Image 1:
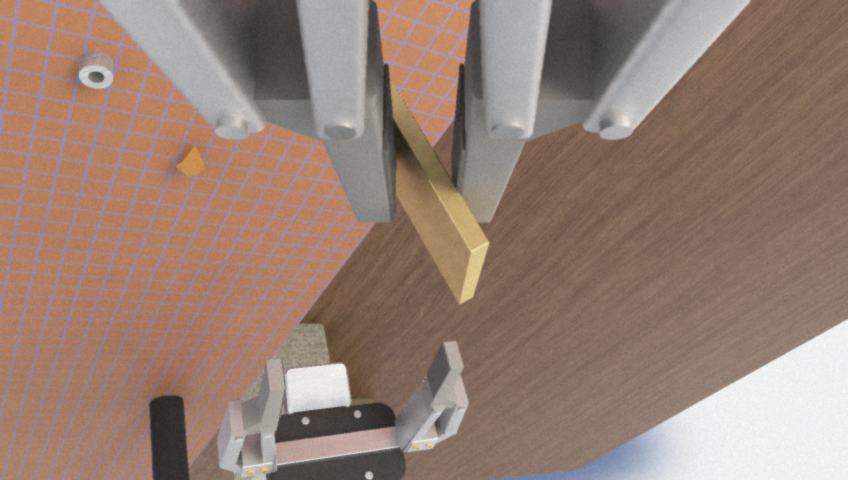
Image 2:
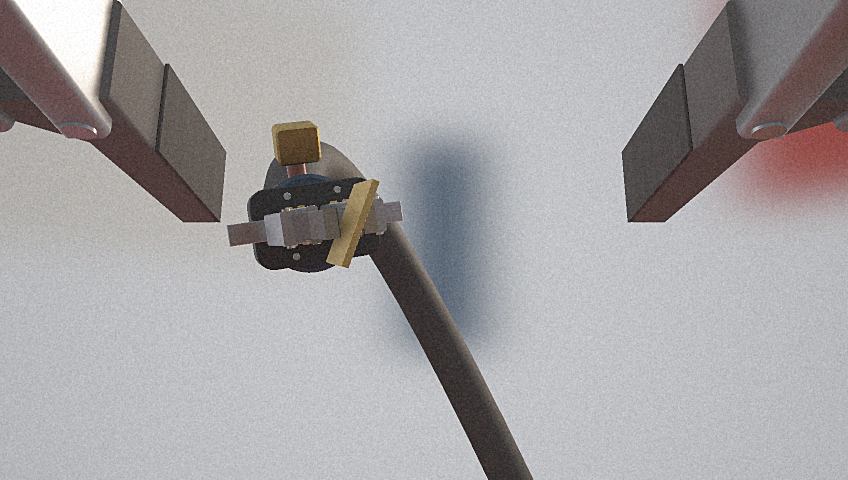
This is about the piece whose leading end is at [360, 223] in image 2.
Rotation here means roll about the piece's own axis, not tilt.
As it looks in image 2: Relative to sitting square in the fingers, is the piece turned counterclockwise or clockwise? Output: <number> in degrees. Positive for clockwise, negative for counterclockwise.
29
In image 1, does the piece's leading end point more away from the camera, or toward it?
away
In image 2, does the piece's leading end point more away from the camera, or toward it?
toward
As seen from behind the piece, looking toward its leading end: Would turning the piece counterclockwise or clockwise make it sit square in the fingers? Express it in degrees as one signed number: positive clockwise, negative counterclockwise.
29
